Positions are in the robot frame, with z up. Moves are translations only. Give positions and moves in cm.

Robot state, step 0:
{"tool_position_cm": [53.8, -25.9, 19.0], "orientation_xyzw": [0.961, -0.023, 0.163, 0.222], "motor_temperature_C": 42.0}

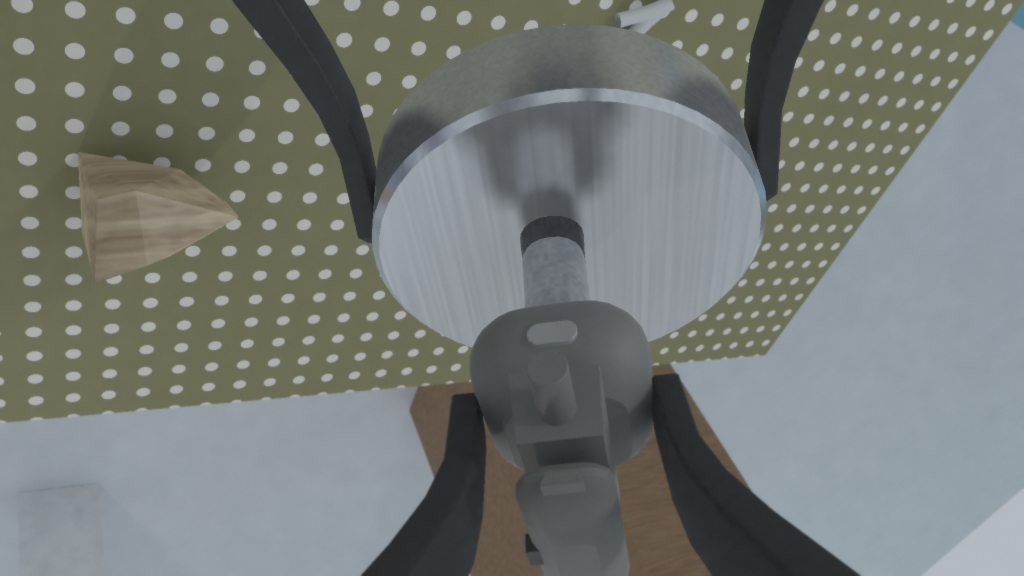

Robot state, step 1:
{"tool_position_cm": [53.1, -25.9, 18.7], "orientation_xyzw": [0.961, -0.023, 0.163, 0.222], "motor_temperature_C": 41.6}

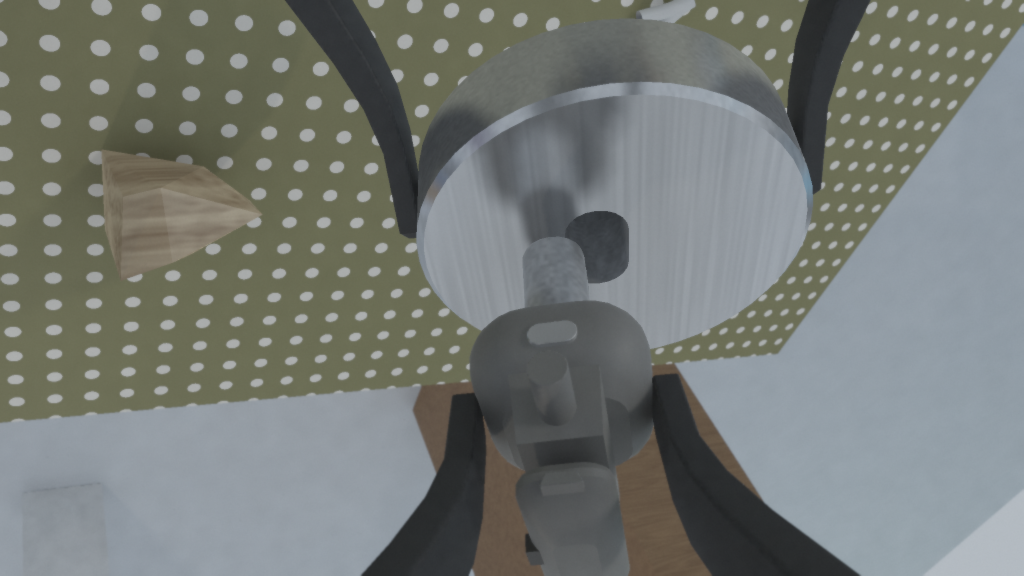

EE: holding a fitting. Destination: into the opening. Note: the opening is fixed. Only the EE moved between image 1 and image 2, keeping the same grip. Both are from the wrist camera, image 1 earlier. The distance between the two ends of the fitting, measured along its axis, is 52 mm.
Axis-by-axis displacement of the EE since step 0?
[-0.7, 0.0, -0.3]
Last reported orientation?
[0.961, -0.023, 0.163, 0.222]
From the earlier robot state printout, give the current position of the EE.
[53.1, -25.9, 18.7]
